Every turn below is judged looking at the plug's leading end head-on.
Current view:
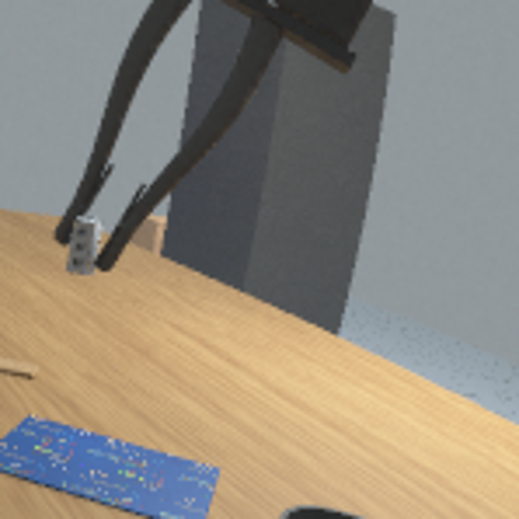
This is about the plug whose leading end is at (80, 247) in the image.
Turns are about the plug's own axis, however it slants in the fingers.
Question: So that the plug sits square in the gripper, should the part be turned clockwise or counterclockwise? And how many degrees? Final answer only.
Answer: 20.9° clockwise

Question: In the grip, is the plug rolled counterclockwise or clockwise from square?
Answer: Counterclockwise
